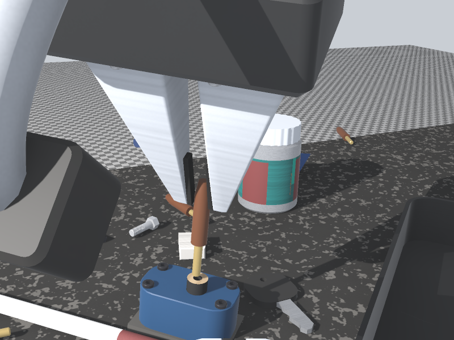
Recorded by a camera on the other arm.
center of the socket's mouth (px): [197, 277]
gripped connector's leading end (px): [196, 275]
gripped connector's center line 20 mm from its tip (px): [199, 238]
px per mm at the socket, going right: 2.1
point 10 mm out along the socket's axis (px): [199, 260]
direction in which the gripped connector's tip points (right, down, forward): [-0.10, 0.92, 0.38]
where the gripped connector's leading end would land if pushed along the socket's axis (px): [195, 278]
